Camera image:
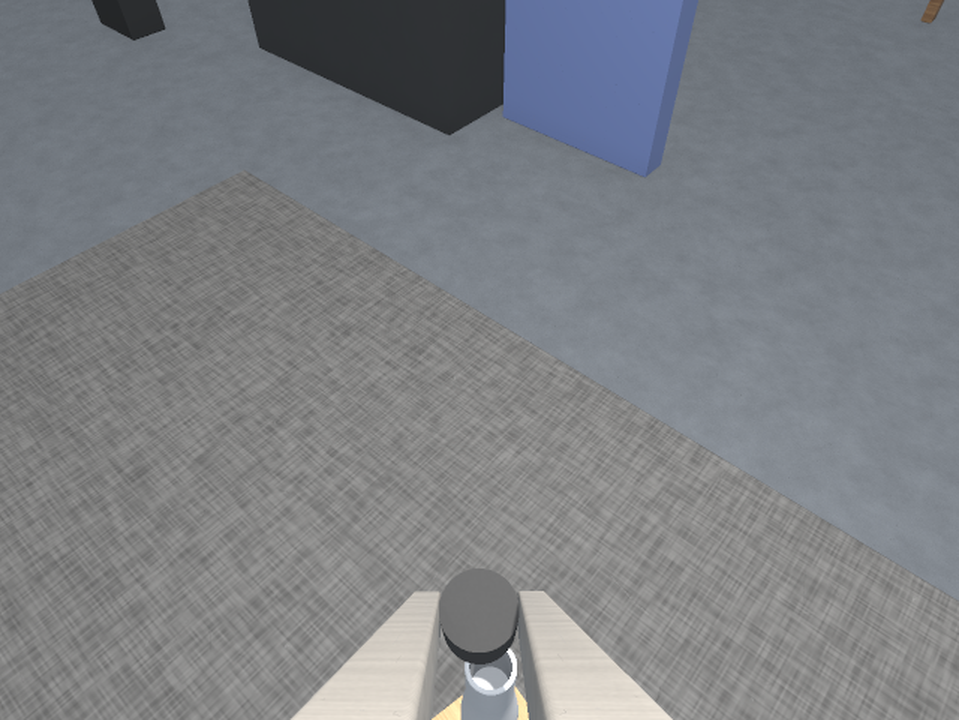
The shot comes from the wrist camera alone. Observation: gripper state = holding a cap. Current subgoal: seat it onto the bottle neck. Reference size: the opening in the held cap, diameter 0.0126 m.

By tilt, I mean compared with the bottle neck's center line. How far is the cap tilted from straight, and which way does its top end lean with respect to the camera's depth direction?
8 degrees, top end toward the camera

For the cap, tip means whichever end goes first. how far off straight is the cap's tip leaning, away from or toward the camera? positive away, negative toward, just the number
+8°

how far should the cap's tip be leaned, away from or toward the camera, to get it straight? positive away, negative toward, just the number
-8°

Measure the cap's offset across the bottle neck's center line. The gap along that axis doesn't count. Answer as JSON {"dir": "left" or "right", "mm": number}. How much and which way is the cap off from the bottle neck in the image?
{"dir": "left", "mm": 3}

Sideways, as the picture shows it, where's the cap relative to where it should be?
Too far left

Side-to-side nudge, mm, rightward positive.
3 mm

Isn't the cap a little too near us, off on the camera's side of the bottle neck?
No

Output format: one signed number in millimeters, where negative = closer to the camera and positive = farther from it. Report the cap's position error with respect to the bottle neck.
1

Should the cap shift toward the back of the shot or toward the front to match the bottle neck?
Toward the front
